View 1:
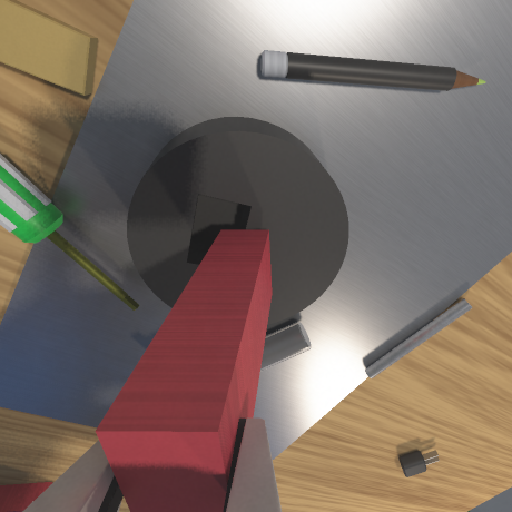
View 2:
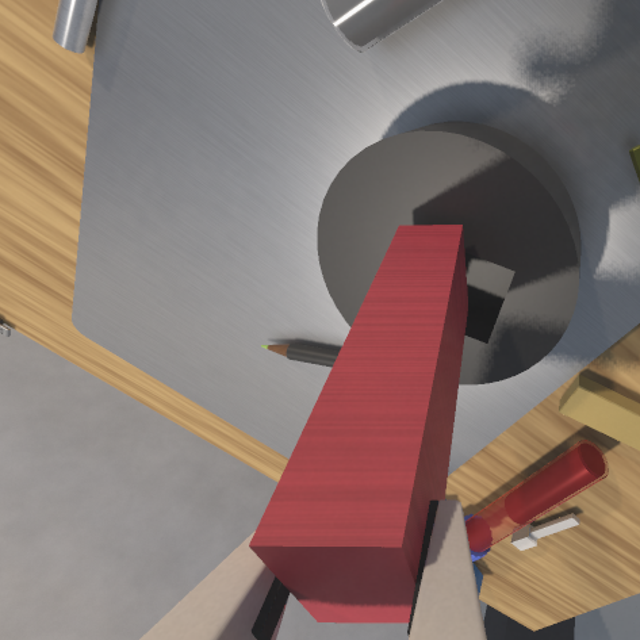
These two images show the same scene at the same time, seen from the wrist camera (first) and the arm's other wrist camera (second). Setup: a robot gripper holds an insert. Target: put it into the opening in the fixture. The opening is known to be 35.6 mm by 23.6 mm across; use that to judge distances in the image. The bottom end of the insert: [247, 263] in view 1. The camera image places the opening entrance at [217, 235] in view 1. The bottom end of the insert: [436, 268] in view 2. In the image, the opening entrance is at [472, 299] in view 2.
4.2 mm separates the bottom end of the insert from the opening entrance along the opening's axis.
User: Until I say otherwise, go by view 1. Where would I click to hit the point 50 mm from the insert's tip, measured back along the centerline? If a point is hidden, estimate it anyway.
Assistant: [228, 322]
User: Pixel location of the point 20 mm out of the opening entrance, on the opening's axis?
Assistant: [216, 257]
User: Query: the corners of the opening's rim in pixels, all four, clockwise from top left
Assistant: [198, 193], [251, 206], [234, 271], [186, 262]
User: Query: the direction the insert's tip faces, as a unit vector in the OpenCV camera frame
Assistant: [0.01, -0.48, 0.88]
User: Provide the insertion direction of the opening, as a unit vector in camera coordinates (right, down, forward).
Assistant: [-0.16, -0.57, 0.80]
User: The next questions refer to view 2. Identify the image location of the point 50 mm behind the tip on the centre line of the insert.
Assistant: [413, 358]
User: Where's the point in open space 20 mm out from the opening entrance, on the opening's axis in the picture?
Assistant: [459, 324]
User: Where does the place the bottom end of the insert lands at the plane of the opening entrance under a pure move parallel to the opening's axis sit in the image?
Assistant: [439, 263]
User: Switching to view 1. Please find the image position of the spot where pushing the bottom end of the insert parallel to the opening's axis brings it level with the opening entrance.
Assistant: [247, 258]
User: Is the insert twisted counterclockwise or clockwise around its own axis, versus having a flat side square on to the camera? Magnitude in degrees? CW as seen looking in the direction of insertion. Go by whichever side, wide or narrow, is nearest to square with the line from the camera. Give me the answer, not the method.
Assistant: counterclockwise, 21°
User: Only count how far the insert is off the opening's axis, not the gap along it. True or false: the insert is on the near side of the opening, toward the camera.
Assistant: False
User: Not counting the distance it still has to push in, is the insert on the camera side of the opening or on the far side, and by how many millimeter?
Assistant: On the far side, 13 mm.
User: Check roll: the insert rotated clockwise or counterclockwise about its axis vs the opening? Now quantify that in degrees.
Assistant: counterclockwise, 18°
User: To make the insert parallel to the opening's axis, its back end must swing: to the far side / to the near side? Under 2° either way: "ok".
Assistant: far side
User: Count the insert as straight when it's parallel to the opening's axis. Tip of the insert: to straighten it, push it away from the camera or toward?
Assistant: Toward
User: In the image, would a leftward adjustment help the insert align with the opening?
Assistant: Yes
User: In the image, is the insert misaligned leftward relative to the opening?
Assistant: No
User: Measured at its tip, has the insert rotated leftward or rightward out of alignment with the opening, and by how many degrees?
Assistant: Rightward, 11°
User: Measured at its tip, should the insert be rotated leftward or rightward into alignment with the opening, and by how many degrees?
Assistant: Leftward, 11°
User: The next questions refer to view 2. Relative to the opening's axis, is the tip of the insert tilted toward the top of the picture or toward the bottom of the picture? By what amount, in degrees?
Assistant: up, 7°
